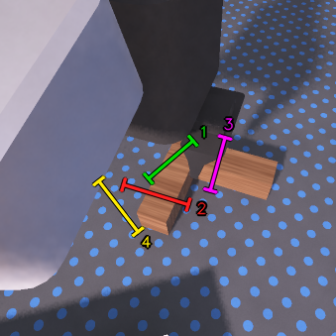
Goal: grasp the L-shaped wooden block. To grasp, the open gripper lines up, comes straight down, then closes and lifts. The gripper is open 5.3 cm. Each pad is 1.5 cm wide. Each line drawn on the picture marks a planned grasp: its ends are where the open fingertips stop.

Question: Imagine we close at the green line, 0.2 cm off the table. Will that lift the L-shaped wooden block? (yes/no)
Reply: no
